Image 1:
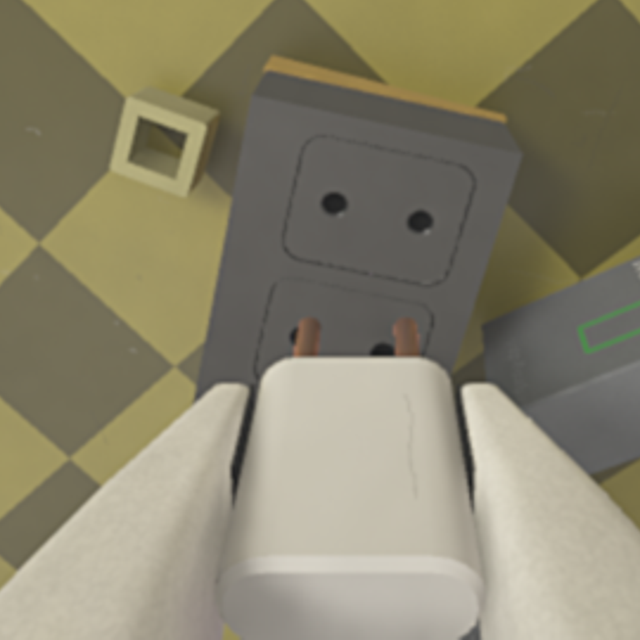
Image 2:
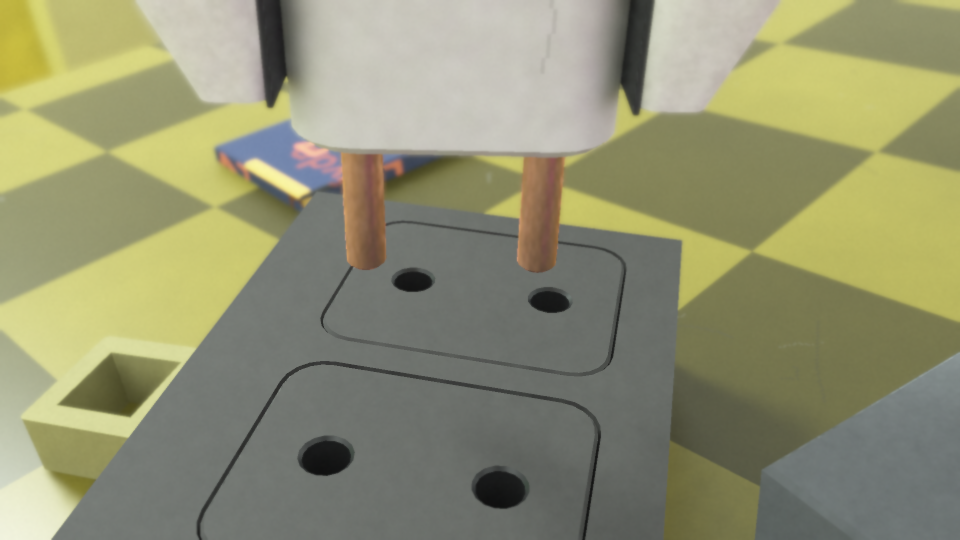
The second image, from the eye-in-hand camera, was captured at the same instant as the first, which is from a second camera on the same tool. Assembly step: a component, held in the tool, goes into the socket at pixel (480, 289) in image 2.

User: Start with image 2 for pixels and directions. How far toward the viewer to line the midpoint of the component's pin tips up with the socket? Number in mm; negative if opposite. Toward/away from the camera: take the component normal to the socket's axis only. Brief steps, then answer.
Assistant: Image 2: tip at (451, 263), socket at (480, 289)
Image 1: tip at (357, 324), socket at (377, 213)
Let g be the gap along the axis, d the offset away from image 2's camera, and s the offset to the right in image 2
s ≈ -3.7 mm
In image 2 it looks 2.8 mm out along the axis: 0.82 g + 0.57 d + 0.01 s = 2.8
In image 1 it looks 21.4 mm out along the axis: 0.48 g - 0.88 d + 0.04 s = 21.4
Solving: g = 14.9 mm, d = -16.4 mm
So: -16.4
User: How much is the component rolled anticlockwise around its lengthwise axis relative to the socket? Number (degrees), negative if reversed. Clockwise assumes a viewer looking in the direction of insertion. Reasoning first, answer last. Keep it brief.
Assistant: Across its tip, its midline runs from (347, 261) to (554, 264)
Matched to the socket, that would run from (352, 249) to (554, 277)
So it's rolled about 13° anticlockwise
So: 13
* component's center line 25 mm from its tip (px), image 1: (355, 428)
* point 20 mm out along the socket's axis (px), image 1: (378, 267)
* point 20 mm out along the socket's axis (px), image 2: (485, 156)
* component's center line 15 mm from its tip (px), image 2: (453, 141)
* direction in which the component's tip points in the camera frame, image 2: [-0.03, 0.83, 0.55]
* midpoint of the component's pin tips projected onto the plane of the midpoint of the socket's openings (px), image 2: (450, 366)
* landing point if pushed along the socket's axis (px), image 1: (359, 280)
